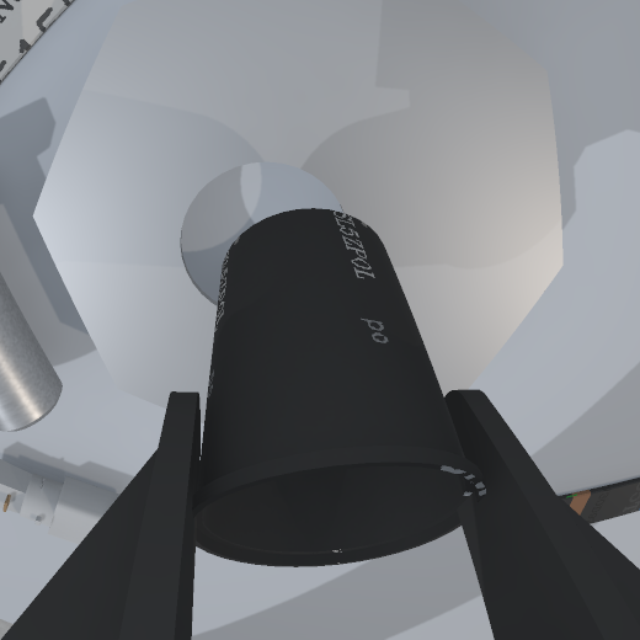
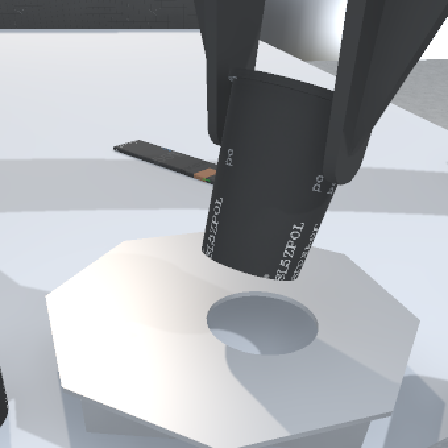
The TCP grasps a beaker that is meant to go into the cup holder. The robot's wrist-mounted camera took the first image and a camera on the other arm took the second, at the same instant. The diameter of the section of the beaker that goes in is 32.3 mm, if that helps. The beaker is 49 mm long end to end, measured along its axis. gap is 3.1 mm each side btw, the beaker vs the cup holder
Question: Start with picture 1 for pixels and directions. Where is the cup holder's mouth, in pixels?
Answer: (265, 245)
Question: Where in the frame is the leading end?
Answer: (305, 275)
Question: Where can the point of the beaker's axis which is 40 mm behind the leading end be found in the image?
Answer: (330, 468)
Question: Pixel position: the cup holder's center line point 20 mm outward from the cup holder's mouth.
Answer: (270, 283)
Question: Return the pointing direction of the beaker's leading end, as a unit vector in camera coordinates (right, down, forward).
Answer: [-0.02, -0.74, 0.68]
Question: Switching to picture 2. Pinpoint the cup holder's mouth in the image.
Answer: (262, 320)
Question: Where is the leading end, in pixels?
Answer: (249, 262)
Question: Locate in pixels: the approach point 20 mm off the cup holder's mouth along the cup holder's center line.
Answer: (269, 268)
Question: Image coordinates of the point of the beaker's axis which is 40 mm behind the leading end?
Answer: (290, 127)
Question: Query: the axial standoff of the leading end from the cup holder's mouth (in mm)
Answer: 20.1 mm
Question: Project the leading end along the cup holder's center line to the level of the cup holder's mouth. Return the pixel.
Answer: (244, 314)
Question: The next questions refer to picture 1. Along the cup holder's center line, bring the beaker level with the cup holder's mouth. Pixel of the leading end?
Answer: (295, 238)
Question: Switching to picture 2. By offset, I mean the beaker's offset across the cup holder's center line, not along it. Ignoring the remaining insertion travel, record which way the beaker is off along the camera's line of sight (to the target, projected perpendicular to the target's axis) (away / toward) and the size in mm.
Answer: Away, 2.6 mm
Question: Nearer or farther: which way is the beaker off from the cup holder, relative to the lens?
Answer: Farther
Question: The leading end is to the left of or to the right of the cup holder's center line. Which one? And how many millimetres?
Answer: left, 6.4 mm
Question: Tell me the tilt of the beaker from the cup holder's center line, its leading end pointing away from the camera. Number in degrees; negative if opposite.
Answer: -16
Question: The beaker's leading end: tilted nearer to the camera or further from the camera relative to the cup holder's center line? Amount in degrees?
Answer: nearer, 16°
